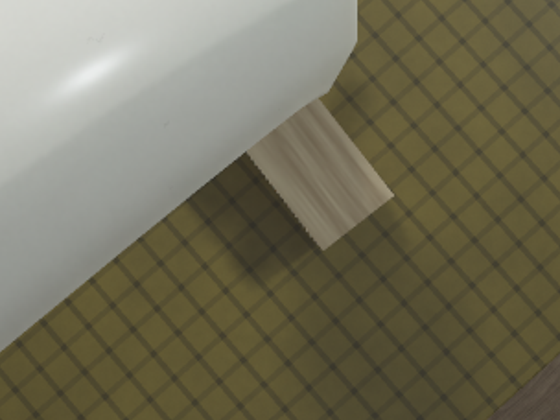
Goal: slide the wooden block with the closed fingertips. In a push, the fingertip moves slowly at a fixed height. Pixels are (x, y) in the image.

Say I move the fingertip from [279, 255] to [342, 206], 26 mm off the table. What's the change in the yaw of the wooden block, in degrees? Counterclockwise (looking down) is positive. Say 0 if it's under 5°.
37
